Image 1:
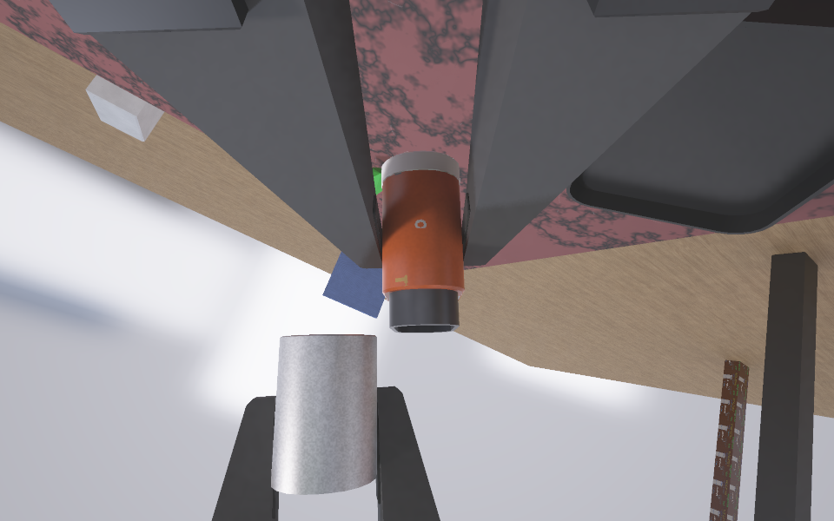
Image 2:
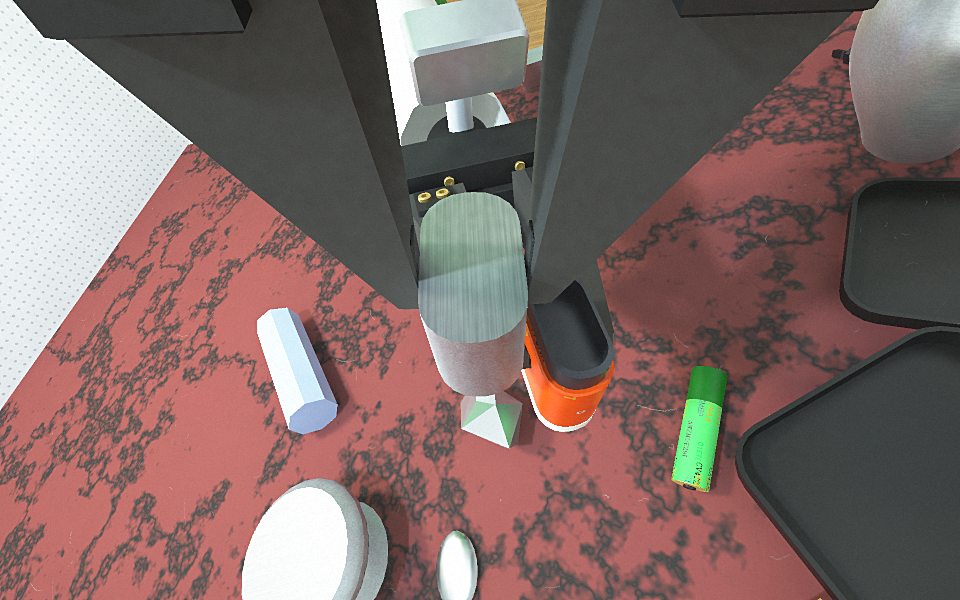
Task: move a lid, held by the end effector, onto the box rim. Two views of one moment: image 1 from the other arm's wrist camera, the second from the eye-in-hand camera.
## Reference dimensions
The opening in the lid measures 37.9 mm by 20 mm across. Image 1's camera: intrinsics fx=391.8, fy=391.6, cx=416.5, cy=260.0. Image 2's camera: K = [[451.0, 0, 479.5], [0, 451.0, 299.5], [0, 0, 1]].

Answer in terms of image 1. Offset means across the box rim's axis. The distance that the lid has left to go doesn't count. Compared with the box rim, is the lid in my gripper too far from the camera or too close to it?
It's too close to the camera.
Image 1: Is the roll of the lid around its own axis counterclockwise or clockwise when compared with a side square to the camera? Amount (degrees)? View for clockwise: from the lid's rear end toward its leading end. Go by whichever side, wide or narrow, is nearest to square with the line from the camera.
Counterclockwise, 1°
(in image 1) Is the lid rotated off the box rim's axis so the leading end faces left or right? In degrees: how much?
0°
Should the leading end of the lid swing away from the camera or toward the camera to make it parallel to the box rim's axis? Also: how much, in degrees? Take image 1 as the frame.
0°
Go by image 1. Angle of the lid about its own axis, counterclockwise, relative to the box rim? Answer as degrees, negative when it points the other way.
-12
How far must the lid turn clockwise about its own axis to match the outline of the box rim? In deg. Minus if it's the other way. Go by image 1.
-12
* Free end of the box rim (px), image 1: (424, 329)
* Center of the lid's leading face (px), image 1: (330, 338)
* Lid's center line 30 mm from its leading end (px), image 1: (326, 459)
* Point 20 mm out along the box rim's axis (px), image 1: (426, 404)
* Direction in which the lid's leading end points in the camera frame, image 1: [-0.02, -0.97, 0.24]
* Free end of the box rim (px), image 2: (568, 320)
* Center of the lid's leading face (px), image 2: (479, 326)
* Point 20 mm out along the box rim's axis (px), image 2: (577, 281)
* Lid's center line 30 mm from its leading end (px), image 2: (471, 263)
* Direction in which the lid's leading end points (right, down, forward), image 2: [0.05, 0.52, 0.85]
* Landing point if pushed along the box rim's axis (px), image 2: (479, 330)
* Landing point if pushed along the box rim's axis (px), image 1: (330, 330)
